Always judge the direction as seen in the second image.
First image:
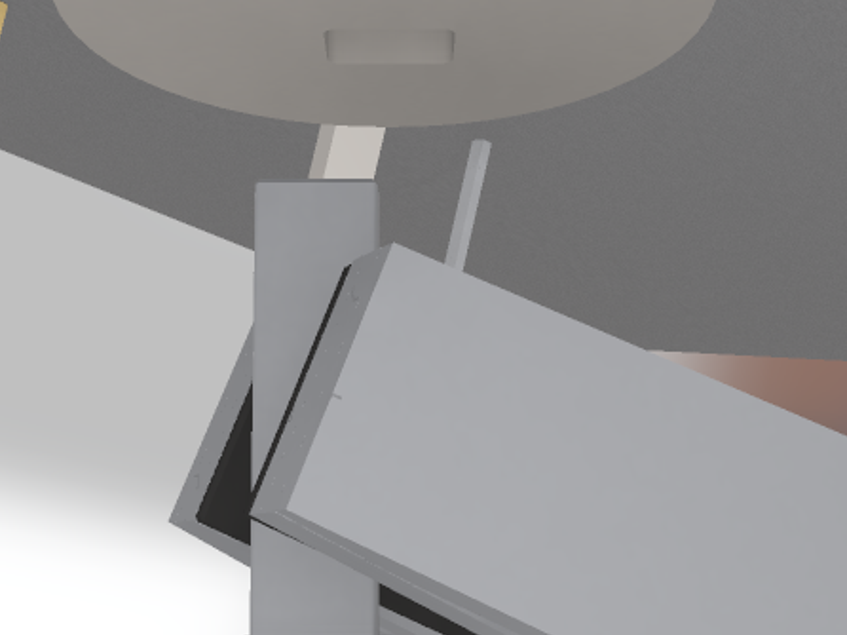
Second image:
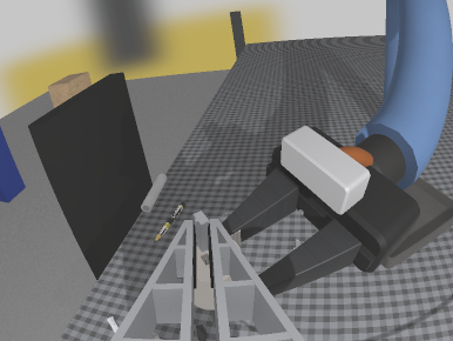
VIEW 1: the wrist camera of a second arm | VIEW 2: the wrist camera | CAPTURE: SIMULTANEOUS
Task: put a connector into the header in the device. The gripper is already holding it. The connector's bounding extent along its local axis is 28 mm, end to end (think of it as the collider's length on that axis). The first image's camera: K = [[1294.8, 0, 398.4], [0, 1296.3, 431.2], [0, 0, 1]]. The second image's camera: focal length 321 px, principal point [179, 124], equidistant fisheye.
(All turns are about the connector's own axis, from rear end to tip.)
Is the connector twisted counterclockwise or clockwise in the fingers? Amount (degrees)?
Counterclockwise, 28°
